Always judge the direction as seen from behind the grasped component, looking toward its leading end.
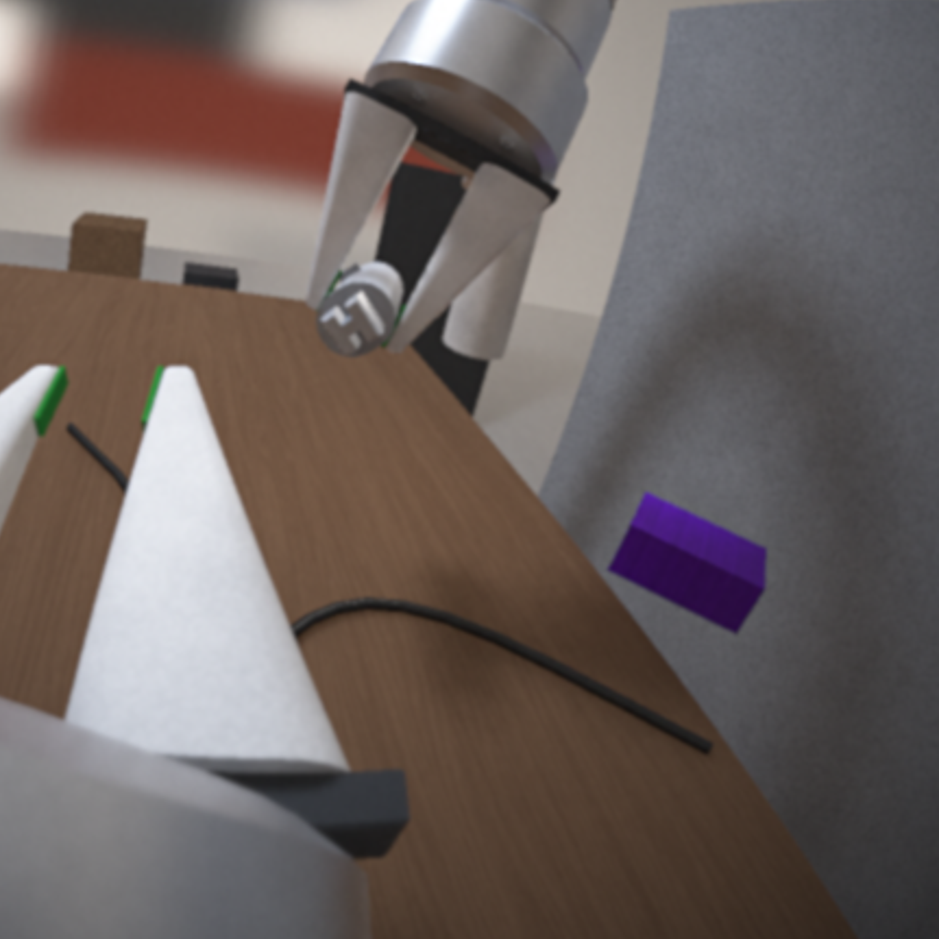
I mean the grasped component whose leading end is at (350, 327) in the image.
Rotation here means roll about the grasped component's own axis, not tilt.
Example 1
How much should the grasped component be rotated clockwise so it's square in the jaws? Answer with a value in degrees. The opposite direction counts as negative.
28.5

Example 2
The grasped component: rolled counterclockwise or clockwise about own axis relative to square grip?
counterclockwise
